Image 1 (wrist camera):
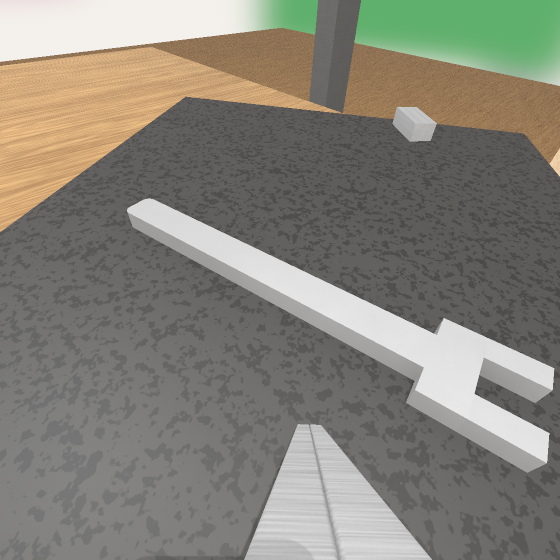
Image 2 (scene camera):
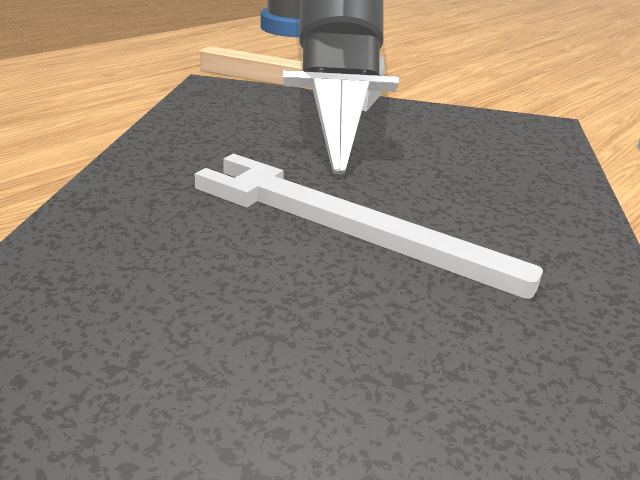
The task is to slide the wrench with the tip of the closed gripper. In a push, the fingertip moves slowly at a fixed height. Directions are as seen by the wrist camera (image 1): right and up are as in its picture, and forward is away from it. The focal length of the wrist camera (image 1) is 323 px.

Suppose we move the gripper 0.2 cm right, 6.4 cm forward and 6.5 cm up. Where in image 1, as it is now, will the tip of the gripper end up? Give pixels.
(302, 269)

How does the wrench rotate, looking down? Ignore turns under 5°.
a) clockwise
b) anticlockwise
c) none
c
